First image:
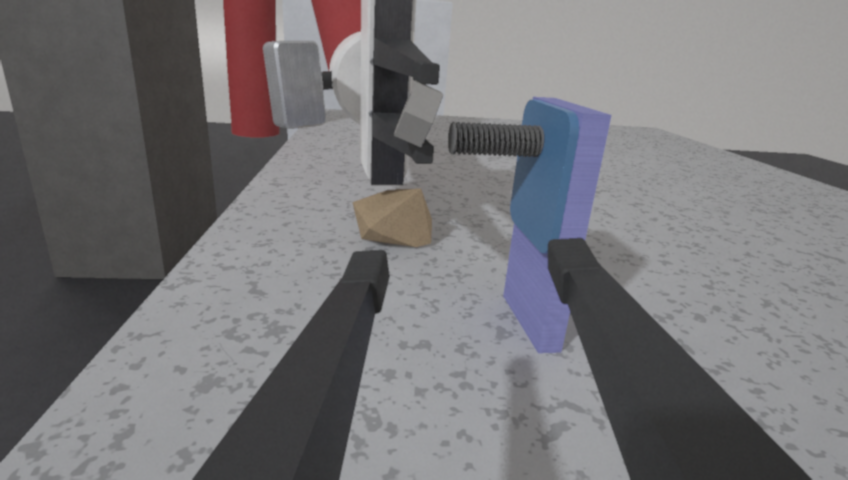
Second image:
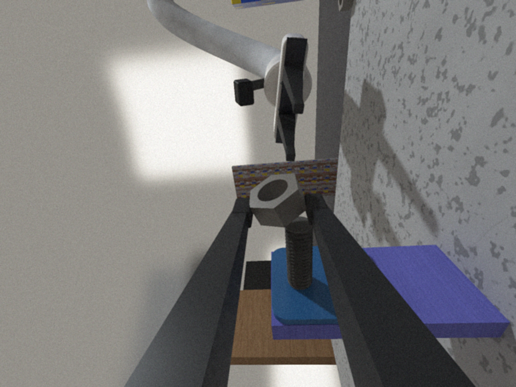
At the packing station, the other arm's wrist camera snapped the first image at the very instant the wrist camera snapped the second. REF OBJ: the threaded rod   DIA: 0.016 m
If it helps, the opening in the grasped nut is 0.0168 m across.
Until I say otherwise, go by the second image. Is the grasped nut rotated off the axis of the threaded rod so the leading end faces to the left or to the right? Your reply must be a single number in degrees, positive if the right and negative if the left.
19
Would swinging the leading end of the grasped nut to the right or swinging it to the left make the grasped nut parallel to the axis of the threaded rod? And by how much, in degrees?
19° left
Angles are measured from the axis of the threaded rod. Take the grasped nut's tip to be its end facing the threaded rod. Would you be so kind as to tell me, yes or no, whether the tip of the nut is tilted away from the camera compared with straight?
Yes
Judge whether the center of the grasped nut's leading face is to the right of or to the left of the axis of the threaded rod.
left
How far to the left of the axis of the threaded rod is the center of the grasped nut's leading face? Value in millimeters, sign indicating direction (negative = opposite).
8.4
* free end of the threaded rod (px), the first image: (451, 138)
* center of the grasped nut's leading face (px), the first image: (431, 119)
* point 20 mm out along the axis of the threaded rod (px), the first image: (409, 136)
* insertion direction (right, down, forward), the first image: [0.99, 0.00, 0.17]
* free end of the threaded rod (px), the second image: (298, 223)
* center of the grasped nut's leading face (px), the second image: (282, 208)
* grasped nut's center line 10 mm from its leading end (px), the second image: (275, 195)
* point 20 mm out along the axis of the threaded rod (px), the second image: (297, 191)
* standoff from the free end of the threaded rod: 10.1 mm
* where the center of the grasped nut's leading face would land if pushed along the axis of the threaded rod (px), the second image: (283, 224)
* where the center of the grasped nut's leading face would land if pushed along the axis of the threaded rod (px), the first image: (452, 120)
